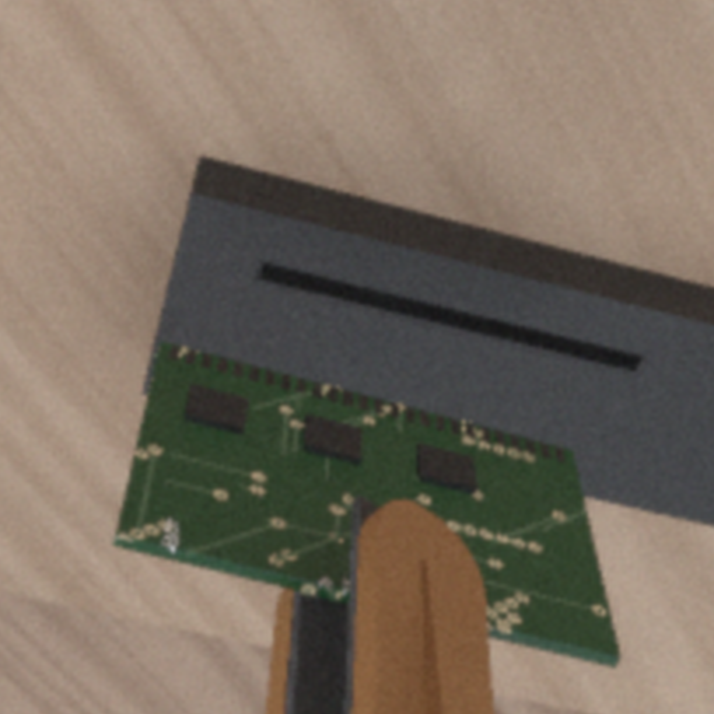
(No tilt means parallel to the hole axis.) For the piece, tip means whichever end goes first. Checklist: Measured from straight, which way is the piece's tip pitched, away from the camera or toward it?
The tip is pitched 7.7° away from the camera.

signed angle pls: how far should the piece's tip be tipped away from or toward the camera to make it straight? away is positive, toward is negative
-7.7°

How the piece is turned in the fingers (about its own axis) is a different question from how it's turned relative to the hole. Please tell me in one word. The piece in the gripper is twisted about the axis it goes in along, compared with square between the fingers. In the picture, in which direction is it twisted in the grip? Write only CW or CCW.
CCW

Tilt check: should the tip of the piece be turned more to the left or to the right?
right

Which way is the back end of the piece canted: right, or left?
It's canted right.

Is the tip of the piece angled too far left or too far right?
Too far left

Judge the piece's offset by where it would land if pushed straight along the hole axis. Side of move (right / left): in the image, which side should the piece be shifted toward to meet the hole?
Right

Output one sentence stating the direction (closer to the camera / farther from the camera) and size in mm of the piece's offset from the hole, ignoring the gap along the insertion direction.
The piece is 4.2 mm closer to the camera.
